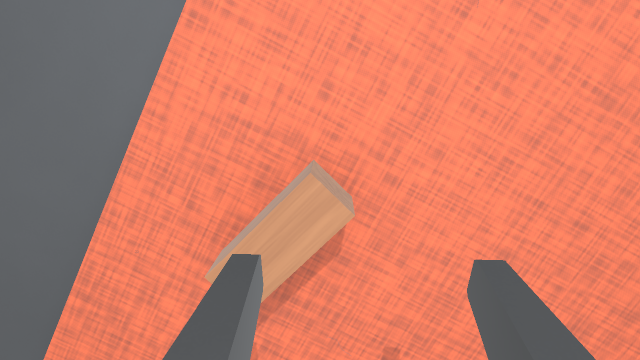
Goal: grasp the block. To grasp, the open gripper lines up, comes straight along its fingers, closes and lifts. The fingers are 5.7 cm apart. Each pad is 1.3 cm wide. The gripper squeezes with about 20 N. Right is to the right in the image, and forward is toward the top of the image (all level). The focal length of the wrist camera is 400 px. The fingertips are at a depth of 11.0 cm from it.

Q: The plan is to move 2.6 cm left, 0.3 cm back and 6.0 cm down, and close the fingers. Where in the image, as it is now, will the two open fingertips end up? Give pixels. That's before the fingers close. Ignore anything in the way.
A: (224, 211) and (358, 214)

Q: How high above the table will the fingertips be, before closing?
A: 1.2 cm

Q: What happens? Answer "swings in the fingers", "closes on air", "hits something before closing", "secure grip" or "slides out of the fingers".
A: secure grip

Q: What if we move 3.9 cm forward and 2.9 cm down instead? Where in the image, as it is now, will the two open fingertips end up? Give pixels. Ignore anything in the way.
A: (273, 118) and (451, 121)

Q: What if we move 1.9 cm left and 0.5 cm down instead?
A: (199, 261) and (398, 266)
